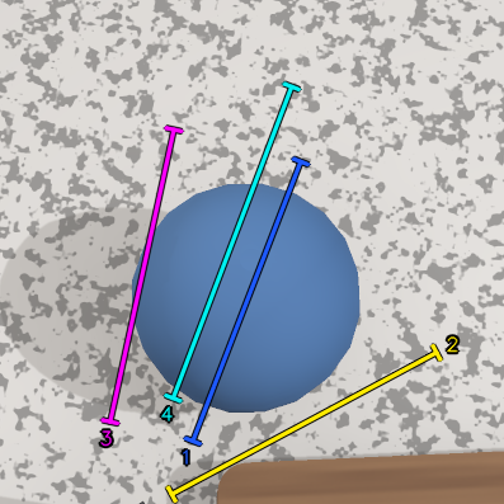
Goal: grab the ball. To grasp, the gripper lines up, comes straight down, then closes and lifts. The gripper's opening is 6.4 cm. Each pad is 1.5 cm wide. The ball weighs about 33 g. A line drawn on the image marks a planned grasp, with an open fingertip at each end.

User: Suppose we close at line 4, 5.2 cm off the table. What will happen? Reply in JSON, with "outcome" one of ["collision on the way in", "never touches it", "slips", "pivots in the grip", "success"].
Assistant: {"outcome": "never touches it"}
